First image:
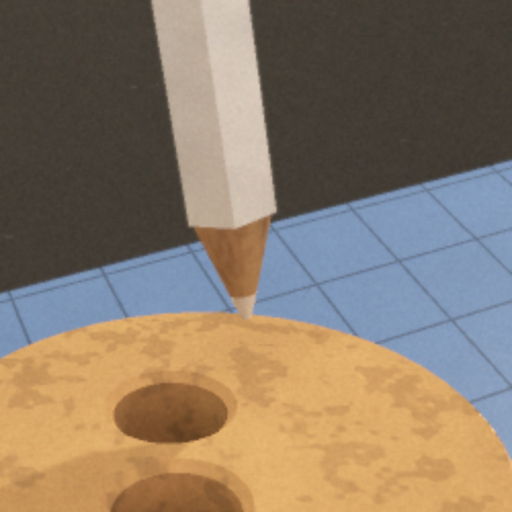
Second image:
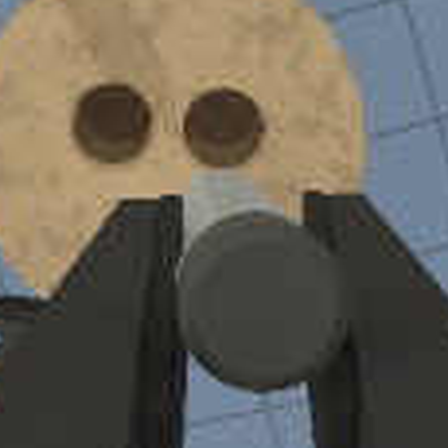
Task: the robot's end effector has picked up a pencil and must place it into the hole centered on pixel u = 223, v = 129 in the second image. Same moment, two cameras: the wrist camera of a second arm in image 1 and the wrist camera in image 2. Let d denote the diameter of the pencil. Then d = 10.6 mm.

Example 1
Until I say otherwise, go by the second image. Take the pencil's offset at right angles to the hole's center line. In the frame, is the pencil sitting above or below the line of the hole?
Below
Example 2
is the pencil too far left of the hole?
yes
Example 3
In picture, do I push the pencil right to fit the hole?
Yes
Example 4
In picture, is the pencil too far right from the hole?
No
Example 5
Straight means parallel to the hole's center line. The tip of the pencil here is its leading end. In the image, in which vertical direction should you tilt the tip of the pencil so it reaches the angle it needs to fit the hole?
Up
